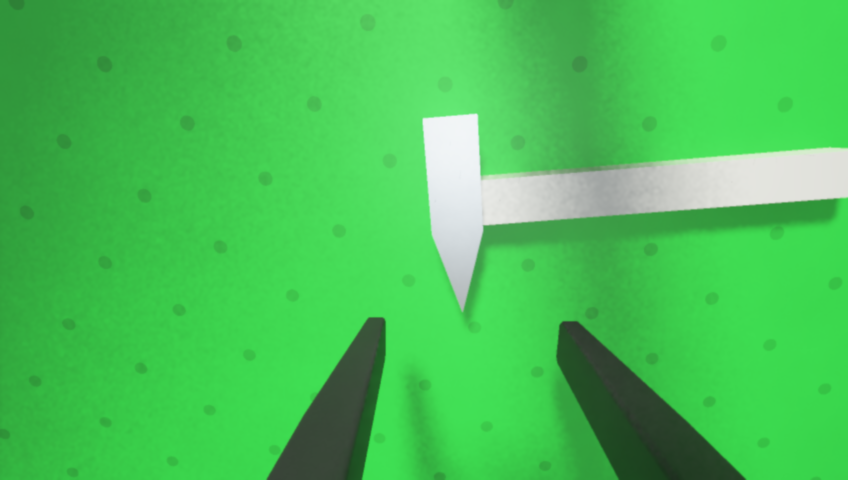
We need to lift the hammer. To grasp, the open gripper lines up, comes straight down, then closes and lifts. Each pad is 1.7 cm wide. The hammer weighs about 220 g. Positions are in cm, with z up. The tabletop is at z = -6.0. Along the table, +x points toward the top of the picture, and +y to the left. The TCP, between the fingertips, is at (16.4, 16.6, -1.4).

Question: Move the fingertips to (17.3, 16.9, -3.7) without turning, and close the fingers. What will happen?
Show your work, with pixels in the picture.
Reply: Open fingertips: (383, 290) and (535, 293)
Their height above the table: 2.3 cm
Way in: clear.
Between the pads: nothing. They close 0.3 cm short of it.
Answer: The fingers miss it, and close on air.

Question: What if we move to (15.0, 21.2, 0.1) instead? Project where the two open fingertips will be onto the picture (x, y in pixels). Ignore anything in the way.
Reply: (240, 396) and (425, 400)

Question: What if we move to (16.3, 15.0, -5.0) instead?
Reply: (429, 300) and (570, 303)
